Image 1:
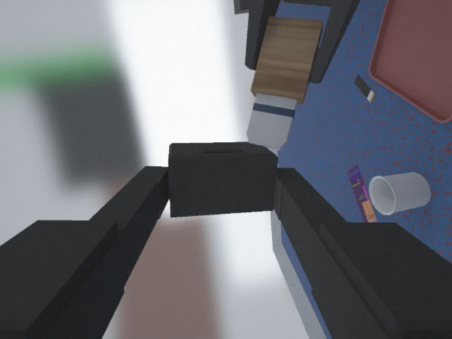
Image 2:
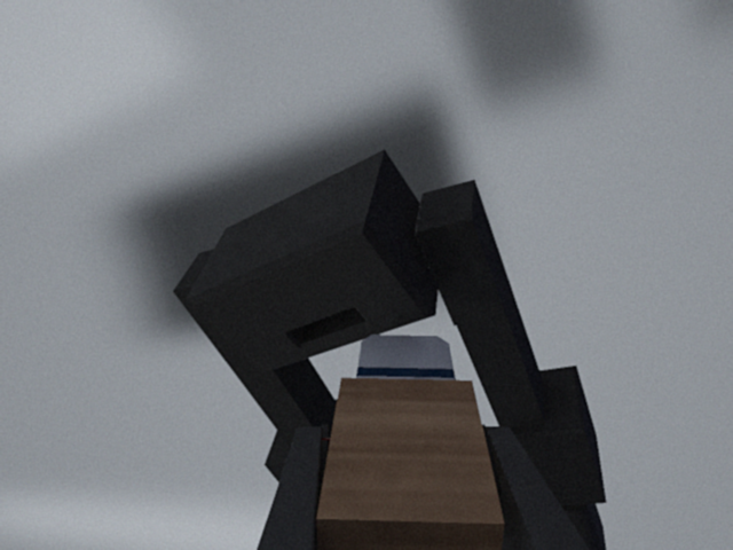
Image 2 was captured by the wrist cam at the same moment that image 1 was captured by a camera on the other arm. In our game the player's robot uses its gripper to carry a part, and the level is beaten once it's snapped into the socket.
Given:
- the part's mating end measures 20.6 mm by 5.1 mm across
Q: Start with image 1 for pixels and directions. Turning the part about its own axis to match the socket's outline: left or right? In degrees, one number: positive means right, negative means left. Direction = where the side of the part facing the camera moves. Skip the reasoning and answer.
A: 31

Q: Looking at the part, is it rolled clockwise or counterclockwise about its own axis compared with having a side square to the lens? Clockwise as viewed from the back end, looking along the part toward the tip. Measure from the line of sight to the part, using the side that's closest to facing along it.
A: clockwise

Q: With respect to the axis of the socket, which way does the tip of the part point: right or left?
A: left

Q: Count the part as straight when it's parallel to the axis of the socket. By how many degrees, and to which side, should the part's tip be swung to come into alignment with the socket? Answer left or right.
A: 11 degrees, right

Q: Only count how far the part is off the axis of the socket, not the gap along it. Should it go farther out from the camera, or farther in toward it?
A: Farther out from the camera, 3.4 mm.

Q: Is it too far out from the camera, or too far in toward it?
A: Too far in toward the camera, 3.4 mm.

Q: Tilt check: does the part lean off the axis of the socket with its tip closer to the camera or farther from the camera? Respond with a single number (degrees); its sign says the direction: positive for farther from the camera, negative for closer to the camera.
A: -18

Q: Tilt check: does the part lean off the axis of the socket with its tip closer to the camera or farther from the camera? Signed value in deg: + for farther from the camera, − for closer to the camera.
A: -18

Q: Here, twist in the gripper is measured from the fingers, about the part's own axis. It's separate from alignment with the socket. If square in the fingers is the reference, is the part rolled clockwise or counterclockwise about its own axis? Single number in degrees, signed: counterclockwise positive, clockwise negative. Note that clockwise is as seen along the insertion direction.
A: 2

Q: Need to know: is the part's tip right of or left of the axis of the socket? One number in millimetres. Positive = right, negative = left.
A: 20.2

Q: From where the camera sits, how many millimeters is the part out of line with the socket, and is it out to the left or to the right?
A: 20.2 mm, to the right
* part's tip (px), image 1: (264, 146)
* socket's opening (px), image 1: (224, 151)
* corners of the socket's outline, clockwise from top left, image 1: (204, 150), (242, 149), (245, 152), (205, 152)
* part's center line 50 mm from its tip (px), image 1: (289, 48)
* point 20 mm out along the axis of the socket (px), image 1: (225, 112)
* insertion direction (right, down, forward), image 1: [-0.03, 0.95, 0.33]
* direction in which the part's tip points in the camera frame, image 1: [-0.25, 0.97, 0.04]
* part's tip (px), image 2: (404, 342)
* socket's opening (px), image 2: (326, 328)
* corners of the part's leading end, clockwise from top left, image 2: (370, 334), (438, 335), (438, 350), (370, 349)
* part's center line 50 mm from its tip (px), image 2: (407, 488)
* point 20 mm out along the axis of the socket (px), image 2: (307, 392)
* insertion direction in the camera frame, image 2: [0.14, -0.65, 0.75]
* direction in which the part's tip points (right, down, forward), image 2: [0.03, -0.36, 0.93]
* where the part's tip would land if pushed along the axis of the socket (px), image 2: (406, 329)
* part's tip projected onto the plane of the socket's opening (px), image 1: (263, 154)
